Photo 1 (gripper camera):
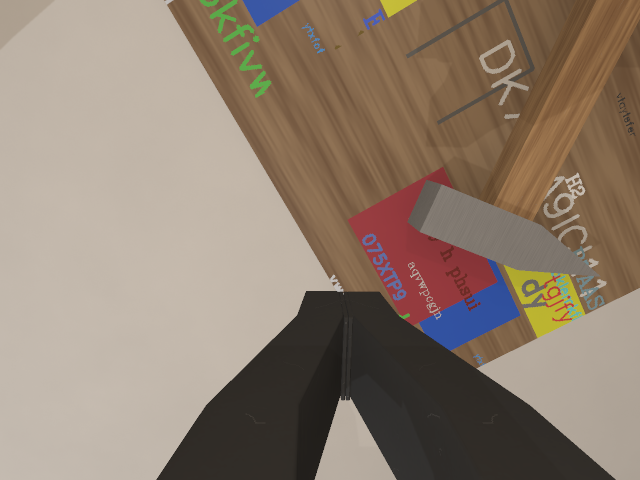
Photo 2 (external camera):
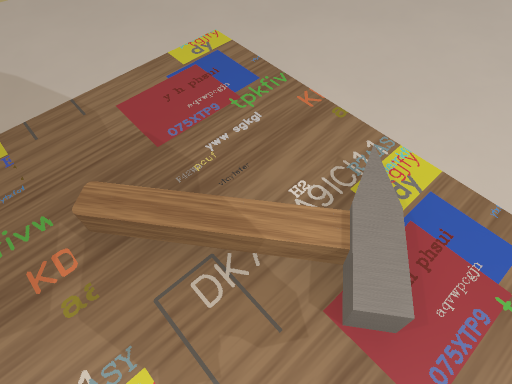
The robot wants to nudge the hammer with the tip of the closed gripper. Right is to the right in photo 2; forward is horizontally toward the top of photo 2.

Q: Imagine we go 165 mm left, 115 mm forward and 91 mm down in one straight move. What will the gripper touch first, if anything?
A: Nothing
